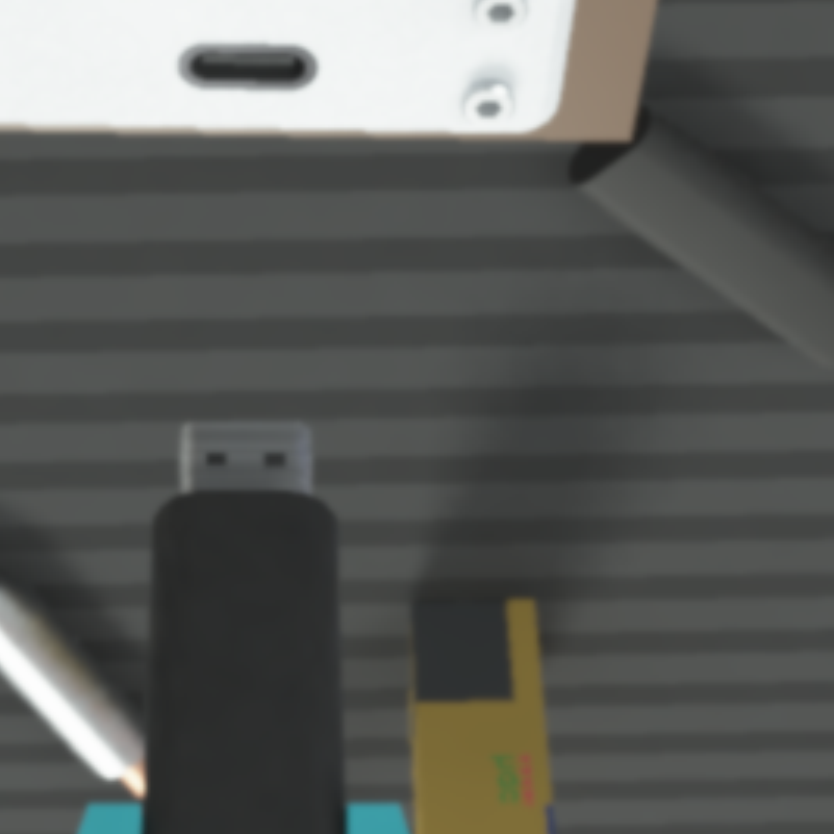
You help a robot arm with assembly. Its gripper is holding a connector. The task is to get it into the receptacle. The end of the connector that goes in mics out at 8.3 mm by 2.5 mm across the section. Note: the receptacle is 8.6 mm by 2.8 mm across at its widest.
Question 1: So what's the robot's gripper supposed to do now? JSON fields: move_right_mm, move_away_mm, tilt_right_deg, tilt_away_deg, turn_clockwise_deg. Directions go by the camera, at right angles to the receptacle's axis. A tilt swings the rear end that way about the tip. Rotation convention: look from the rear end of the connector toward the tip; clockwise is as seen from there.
{"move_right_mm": 0.0, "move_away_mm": 0.0, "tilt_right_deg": 0, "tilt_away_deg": 0, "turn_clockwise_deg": 1}
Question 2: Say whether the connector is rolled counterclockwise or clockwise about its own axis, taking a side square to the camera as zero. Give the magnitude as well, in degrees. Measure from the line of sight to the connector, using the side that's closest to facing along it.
0°
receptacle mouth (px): (247, 66)
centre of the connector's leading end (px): (245, 431)
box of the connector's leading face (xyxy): [181, 418, 310, 444]
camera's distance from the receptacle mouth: 17.6 cm
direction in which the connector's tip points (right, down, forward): [-0.02, -0.77, 0.64]
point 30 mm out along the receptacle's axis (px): (246, 378)
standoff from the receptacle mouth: 34.5 mm
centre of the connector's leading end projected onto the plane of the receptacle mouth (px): (247, 66)
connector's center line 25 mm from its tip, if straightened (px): (244, 769)
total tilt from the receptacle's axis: 0°
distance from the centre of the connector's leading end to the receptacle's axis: 0.0 mm
